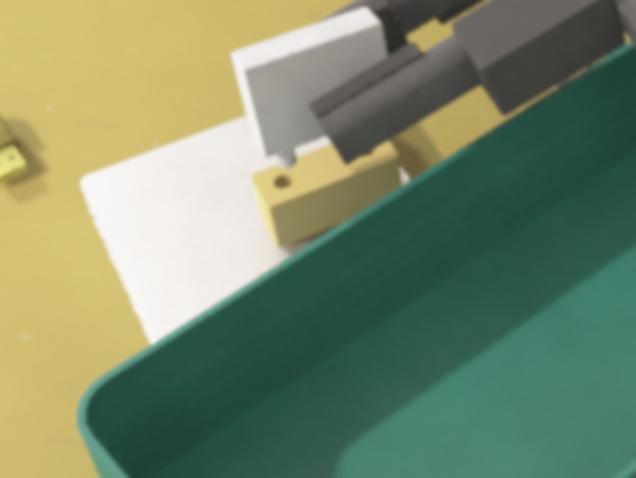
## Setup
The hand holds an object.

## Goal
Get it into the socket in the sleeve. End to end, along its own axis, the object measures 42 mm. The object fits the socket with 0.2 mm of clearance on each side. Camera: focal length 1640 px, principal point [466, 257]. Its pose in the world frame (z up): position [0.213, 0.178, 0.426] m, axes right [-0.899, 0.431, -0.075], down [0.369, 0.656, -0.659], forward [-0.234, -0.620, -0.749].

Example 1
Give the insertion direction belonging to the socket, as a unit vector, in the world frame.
[0.00, 0.00, -1.00]
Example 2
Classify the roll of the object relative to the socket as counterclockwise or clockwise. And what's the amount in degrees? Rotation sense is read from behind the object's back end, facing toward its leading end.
0 degrees
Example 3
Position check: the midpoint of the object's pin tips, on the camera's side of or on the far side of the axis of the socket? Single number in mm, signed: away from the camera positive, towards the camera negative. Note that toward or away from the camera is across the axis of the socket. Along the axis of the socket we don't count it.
-6.8
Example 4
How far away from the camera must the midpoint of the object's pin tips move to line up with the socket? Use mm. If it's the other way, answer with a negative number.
6.8
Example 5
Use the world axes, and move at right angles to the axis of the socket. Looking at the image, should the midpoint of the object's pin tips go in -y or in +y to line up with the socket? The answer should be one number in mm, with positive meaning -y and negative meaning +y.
7.4
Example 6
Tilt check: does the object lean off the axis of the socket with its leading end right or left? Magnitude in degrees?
right, 1 degree
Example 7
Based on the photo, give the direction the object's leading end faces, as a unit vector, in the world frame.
[0.02, 0.19, -0.98]
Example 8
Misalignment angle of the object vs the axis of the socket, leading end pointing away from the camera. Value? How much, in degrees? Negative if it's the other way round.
-11
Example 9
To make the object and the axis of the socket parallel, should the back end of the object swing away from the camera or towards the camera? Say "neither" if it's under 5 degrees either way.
towards
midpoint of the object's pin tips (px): [331, 148]
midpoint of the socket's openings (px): [324, 165]
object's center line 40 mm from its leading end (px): [307, 43]
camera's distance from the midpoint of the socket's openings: 55.5 cm
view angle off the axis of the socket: 45 degrees
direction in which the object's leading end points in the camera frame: [0.14, 0.78, 0.61]
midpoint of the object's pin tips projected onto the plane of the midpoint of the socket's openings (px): [336, 177]
